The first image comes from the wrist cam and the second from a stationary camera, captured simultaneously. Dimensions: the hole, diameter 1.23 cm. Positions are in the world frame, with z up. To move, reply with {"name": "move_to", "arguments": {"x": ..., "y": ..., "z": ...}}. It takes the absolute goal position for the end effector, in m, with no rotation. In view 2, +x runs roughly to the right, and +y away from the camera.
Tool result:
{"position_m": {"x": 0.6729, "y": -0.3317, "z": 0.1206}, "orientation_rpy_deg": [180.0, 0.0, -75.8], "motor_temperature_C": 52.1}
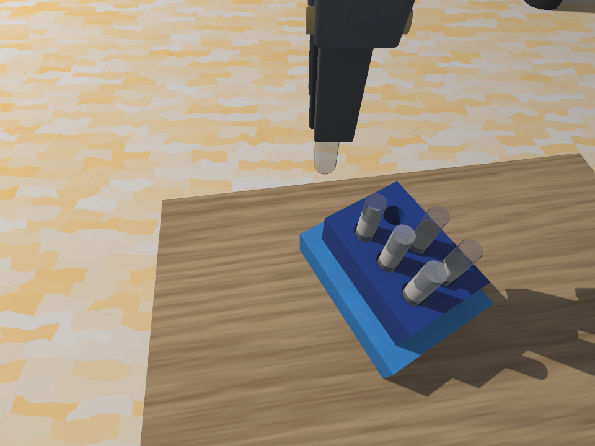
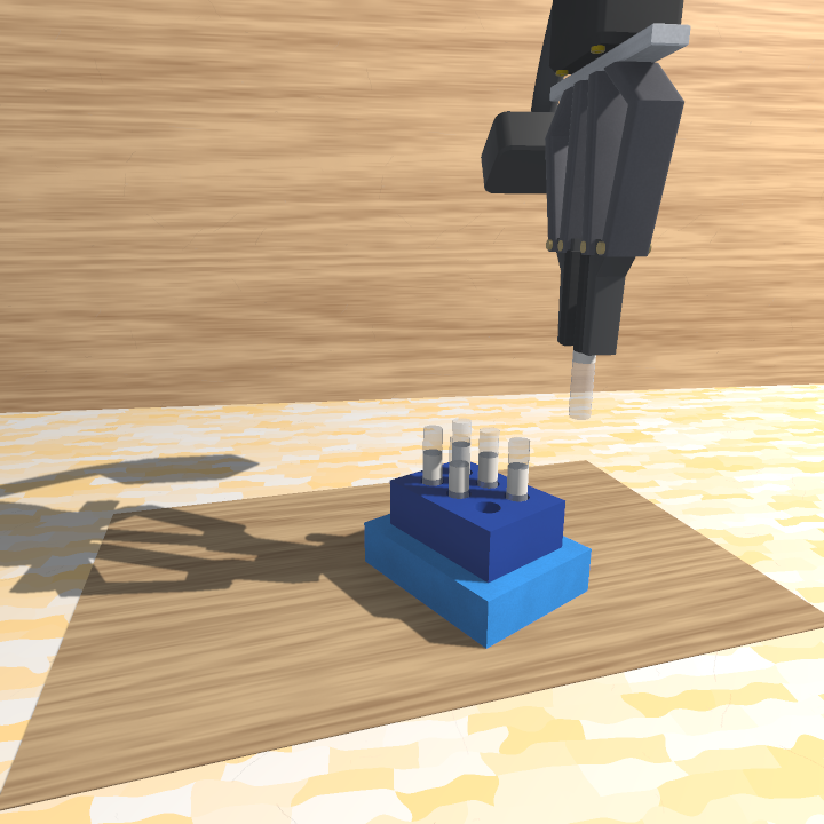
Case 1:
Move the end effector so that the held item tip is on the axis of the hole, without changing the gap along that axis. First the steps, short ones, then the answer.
Now at {"x": 0.6729, "y": -0.3317, "z": 0.1206}
Move by {"x": -0.0397, "y": -0.0106, "z": 0.0000}
x: 0.6729 - 0.0397 = 0.6332
y: -0.3317 - 0.0106 = -0.3423
z: 0.1206 + 0.0000 = 0.1206
=> {"name": "move_to", "arguments": {"x": 0.6332, "y": -0.3423, "z": 0.1206}}
